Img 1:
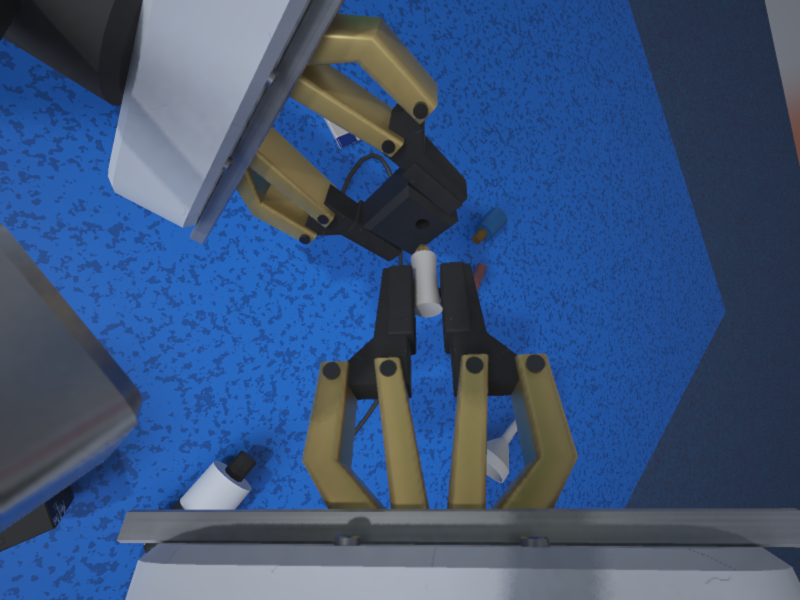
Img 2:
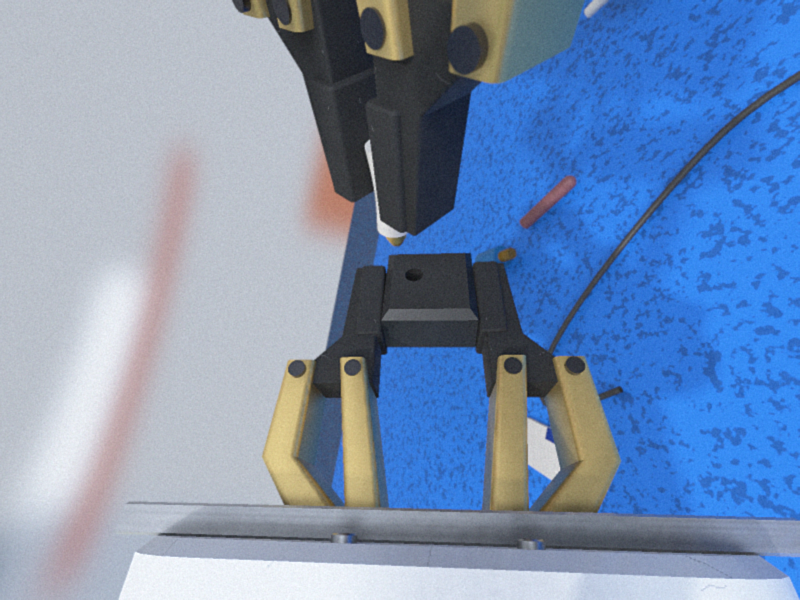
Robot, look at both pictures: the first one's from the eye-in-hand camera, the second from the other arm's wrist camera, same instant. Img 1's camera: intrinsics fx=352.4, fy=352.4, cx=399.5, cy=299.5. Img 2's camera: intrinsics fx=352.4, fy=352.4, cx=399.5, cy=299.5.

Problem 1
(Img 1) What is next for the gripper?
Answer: Shift the held item 0.7 mm right and 5.9 mm farther from the camera. Then push it straight in.
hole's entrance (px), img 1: (422, 224)
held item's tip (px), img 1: (422, 246)
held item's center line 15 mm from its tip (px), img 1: (425, 281)
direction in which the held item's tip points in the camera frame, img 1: [-0.03, -0.84, 0.54]
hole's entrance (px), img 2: (413, 274)
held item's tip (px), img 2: (397, 243)
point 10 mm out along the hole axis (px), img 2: (412, 249)
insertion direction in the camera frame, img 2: [0.08, 0.65, 0.75]
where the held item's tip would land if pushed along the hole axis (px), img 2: (402, 286)
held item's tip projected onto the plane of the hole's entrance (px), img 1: (419, 213)
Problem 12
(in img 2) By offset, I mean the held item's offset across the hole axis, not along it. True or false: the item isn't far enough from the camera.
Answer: True
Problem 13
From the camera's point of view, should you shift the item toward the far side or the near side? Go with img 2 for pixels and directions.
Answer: The far side
